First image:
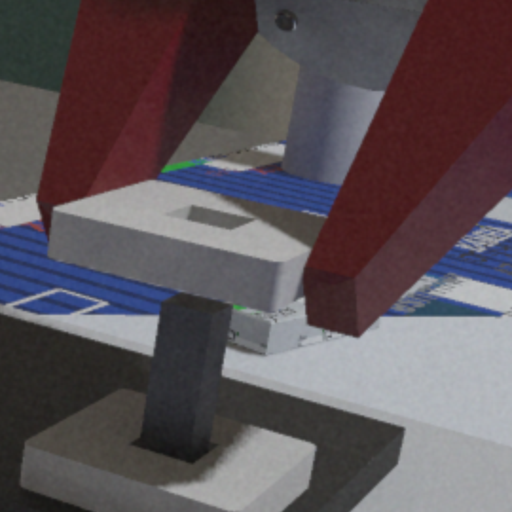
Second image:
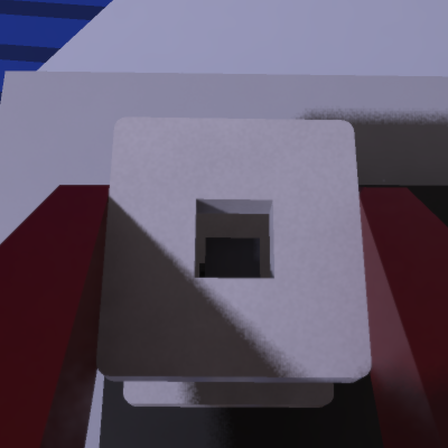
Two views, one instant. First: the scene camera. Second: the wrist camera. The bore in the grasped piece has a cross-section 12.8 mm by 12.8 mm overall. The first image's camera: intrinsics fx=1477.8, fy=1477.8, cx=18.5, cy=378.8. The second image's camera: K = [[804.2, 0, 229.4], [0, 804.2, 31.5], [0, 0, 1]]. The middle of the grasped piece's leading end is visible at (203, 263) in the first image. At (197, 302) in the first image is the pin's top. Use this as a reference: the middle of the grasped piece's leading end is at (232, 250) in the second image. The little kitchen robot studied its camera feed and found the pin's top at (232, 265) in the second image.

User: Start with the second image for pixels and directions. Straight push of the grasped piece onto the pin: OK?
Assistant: Yes. It's lined up and straight, so slide it straight on.
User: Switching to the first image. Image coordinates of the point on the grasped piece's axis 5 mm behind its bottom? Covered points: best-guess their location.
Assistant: (207, 236)
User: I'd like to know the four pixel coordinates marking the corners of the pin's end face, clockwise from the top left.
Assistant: (161, 301), (183, 290), (233, 303), (212, 314)
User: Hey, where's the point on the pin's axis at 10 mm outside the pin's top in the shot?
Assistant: (206, 248)
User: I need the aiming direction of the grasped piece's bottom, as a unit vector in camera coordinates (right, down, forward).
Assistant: [-0.11, 0.94, 0.33]
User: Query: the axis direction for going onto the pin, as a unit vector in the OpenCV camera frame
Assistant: [-0.12, 0.94, 0.33]
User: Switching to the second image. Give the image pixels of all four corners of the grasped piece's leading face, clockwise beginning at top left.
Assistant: (119, 134), (345, 137), (362, 383), (101, 381)
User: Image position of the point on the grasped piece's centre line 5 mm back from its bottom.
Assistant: (233, 243)
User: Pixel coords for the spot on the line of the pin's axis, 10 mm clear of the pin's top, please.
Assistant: (234, 251)
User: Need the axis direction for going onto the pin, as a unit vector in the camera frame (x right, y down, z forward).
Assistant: [-0.02, 0.48, 0.88]
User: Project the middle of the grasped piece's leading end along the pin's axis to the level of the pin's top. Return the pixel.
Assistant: (231, 260)
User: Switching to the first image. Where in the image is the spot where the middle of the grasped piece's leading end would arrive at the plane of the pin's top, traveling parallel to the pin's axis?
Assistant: (196, 303)
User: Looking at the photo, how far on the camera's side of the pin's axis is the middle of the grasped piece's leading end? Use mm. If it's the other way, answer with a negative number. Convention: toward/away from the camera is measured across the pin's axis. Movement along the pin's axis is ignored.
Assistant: 0.9
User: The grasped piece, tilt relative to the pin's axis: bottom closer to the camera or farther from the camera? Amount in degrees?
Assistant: 0.3° closer
